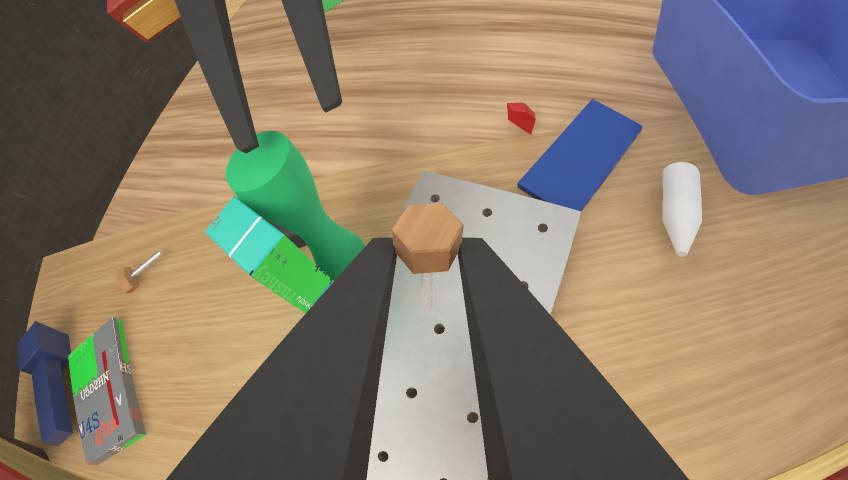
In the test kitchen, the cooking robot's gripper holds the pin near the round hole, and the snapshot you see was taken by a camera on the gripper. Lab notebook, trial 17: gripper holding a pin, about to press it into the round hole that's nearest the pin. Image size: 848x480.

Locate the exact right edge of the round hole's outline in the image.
(444, 328)

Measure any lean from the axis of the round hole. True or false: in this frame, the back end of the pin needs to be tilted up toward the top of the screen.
False

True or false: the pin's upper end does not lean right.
false

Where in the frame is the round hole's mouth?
(439, 328)

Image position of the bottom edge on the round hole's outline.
(439, 334)

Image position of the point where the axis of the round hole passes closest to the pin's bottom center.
(418, 298)

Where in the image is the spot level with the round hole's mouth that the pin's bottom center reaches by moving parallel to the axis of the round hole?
(447, 333)

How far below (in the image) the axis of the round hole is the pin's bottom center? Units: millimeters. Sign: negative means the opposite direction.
+2

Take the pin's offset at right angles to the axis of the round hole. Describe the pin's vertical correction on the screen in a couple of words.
Move it up

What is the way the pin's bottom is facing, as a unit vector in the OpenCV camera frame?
[0.00, 0.62, 0.79]

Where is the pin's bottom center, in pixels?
(427, 305)

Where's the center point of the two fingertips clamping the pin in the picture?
(427, 243)

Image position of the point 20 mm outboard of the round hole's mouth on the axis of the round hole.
(430, 316)

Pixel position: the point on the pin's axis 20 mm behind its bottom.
(427, 272)
